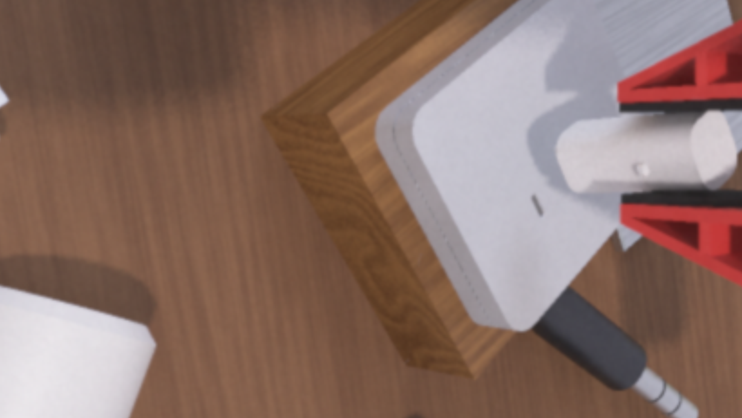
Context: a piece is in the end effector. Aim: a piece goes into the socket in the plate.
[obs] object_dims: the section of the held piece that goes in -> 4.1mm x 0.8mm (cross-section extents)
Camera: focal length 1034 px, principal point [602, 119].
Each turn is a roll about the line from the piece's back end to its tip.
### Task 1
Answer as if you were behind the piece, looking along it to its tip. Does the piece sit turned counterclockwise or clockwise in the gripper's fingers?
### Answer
counterclockwise
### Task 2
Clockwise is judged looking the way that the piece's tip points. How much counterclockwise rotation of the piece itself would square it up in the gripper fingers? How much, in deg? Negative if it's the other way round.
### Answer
-27
